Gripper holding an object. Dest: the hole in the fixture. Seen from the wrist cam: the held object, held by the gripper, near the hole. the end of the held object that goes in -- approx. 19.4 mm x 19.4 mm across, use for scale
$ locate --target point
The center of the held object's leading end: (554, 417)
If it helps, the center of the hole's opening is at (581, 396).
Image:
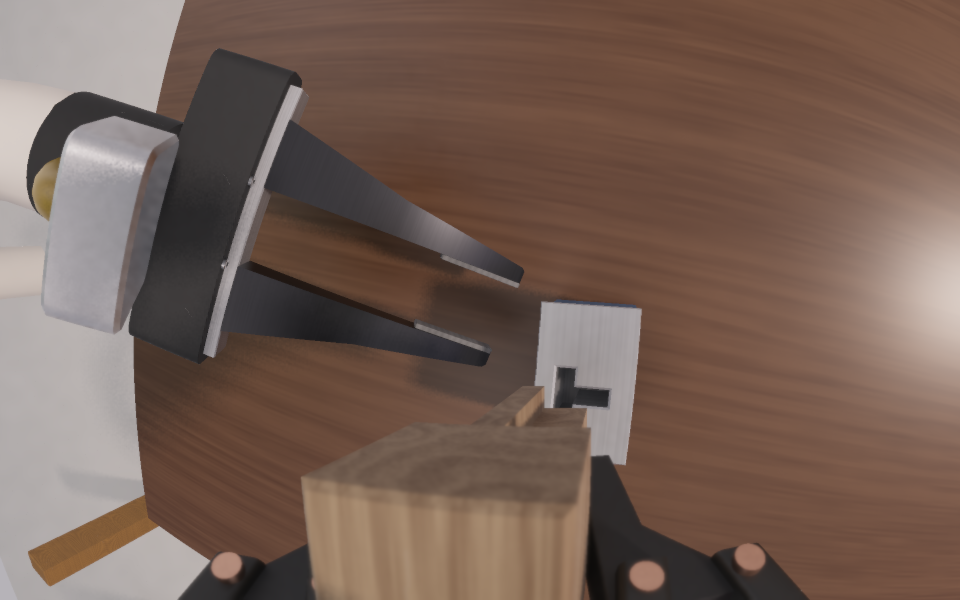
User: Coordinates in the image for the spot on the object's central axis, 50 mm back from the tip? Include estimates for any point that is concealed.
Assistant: (527, 465)
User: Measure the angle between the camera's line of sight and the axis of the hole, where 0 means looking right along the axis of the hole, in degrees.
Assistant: 9°
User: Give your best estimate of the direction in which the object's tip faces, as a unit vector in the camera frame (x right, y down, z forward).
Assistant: [0.26, 0.04, 0.96]
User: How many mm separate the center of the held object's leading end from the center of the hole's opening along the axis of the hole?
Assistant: Can't tell exactly from nearly end-on: about 21 to 39 mm. A side view would help.
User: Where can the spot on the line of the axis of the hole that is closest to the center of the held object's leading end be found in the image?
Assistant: (575, 410)
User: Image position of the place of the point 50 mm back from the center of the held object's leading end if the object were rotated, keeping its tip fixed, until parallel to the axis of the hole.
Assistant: (526, 464)
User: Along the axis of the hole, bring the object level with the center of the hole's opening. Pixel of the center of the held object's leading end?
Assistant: (563, 402)
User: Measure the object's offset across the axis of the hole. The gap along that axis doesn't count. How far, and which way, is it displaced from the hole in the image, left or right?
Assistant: 6.3 mm left
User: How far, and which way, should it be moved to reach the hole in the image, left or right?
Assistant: 6.3 mm right
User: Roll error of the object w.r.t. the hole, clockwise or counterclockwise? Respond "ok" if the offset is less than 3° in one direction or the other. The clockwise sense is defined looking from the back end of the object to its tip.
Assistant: Counterclockwise
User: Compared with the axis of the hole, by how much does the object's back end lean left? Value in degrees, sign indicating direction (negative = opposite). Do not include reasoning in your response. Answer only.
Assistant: 0
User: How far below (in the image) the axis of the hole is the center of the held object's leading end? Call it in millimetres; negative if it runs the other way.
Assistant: +2.2
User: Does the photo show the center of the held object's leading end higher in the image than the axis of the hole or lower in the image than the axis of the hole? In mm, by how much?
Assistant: Lower, 2.2 mm
